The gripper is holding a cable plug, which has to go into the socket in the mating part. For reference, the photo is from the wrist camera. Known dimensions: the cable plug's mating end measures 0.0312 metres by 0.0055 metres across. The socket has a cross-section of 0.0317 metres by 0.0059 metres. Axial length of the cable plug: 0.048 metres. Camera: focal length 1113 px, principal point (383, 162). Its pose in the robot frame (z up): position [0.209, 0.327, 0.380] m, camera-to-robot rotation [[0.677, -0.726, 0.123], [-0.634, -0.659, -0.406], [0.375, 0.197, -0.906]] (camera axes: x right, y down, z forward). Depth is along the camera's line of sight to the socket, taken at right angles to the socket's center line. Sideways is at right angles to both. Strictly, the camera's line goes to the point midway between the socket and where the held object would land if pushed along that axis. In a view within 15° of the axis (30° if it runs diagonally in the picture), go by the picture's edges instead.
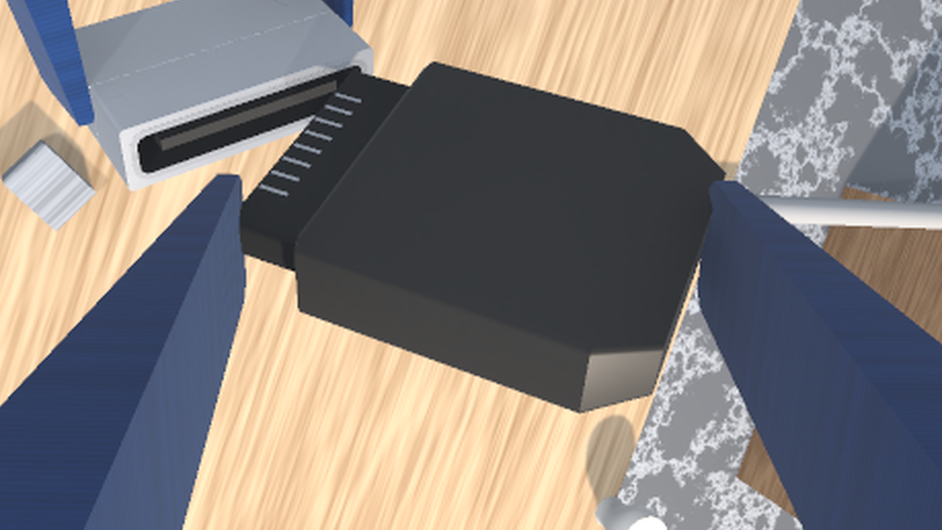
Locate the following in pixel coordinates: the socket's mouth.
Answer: (255, 117)
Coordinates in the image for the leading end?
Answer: (297, 154)
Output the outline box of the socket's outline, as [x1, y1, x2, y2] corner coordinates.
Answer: [135, 62, 361, 176]
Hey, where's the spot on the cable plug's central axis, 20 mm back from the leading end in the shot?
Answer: (451, 202)
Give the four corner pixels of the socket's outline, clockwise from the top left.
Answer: (135, 139), (361, 62), (361, 98), (141, 176)
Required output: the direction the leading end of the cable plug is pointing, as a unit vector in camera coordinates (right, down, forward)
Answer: [-0.91, -0.28, 0.32]
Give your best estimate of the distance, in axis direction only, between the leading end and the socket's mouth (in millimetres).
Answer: 11.6
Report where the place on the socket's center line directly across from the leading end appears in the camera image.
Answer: (298, 168)
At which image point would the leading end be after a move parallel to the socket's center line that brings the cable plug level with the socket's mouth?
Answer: (253, 103)
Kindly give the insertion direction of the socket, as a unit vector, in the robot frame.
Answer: [0.13, 0.43, -0.89]
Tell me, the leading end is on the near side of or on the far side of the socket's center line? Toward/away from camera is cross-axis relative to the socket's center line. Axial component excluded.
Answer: Near side
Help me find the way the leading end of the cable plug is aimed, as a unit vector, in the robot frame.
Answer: [-0.37, 0.63, -0.69]
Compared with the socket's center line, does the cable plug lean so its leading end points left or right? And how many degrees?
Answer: 29° left
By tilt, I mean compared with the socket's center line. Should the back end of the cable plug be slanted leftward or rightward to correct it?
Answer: It should be slanted leftward.
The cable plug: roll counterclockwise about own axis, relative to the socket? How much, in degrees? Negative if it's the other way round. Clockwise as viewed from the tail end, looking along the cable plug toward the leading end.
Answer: 1
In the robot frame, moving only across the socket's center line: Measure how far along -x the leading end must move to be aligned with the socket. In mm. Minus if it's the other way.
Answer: 1.0
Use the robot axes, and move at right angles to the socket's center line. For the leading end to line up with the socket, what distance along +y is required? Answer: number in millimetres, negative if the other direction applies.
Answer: -1.7
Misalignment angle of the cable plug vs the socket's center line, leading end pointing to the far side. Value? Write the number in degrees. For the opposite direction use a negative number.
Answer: -17
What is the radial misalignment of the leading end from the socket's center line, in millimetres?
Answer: 2.2
